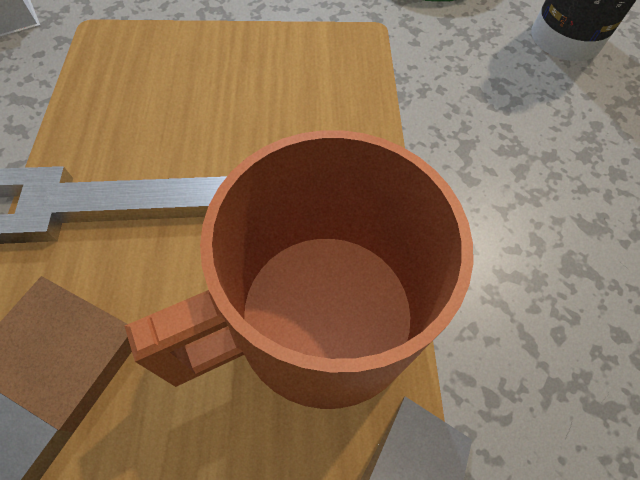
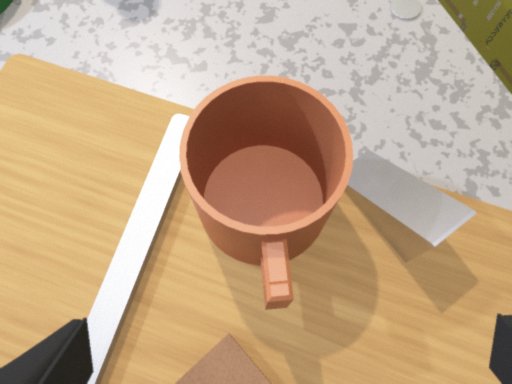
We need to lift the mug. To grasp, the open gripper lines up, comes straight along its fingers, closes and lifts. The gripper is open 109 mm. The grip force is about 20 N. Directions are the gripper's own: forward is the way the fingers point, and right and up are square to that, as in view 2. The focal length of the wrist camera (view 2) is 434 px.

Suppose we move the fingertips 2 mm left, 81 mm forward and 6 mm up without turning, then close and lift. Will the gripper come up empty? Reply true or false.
true

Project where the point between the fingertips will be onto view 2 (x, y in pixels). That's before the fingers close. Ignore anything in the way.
[271, 221]

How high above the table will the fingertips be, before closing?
78 mm
